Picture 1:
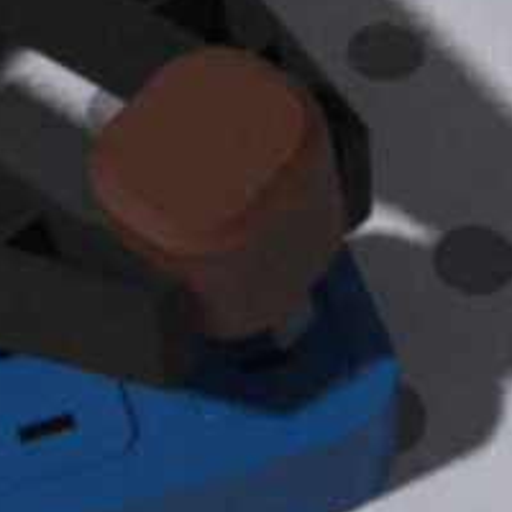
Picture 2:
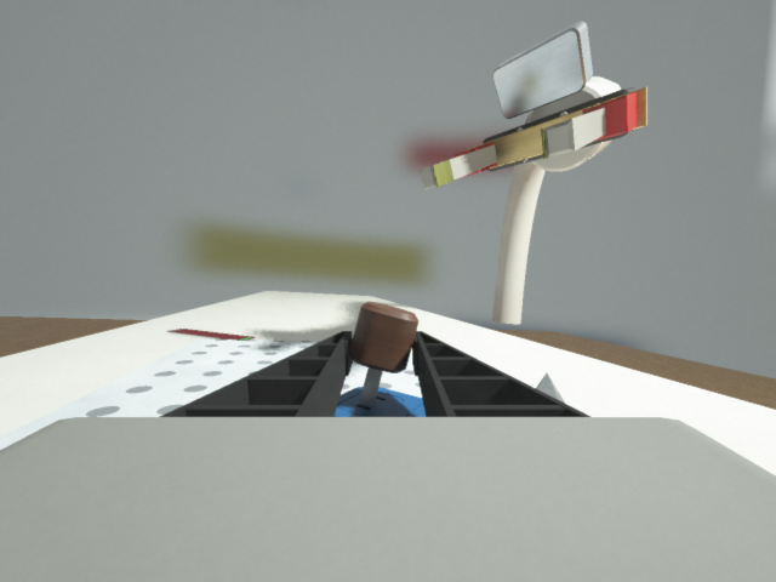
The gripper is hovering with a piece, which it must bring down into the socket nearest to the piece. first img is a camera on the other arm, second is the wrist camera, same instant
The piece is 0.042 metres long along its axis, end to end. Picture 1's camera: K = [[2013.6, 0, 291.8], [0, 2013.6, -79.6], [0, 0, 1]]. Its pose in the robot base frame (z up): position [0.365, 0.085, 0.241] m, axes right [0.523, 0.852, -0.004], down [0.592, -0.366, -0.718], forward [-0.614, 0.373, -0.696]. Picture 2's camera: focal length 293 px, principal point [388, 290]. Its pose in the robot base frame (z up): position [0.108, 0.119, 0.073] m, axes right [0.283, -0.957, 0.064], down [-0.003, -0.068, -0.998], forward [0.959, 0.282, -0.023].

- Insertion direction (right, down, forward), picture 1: [0.00, 0.72, 0.70]
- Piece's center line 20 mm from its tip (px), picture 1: [234, 230]

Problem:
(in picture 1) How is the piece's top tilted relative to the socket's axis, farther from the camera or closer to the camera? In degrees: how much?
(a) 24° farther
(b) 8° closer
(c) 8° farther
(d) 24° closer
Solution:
b

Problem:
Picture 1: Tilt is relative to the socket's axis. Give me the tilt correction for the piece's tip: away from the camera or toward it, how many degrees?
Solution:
Toward the camera, 8°
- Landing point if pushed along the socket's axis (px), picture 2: [367, 402]
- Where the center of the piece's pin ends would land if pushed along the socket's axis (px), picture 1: [259, 312]
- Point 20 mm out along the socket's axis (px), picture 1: [247, 229]
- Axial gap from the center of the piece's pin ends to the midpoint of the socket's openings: 1.6 mm
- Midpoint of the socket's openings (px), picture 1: [250, 322]
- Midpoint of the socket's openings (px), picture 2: [371, 402]

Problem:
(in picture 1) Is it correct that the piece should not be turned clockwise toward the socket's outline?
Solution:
No

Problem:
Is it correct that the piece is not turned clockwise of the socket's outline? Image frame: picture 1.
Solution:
Yes
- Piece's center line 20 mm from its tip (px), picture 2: [378, 355]

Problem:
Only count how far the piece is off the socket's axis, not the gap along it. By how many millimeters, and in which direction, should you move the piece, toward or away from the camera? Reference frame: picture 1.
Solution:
1.6 mm toward the camera

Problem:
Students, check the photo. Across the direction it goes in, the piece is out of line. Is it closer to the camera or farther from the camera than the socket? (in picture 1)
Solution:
Farther
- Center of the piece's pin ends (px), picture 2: [367, 398]
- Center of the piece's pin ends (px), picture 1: [259, 305]

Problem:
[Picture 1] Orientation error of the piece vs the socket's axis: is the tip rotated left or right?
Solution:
Right

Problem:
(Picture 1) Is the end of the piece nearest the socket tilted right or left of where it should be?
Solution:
right
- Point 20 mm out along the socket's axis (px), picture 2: [374, 357]
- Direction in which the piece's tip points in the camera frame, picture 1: [0.14, 0.61, 0.78]

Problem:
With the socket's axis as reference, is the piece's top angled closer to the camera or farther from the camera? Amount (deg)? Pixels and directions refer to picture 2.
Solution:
1° closer

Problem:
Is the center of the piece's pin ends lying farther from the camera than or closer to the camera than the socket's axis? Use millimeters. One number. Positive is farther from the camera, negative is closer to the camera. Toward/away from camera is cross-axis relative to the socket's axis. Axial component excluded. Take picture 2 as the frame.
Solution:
-0.1
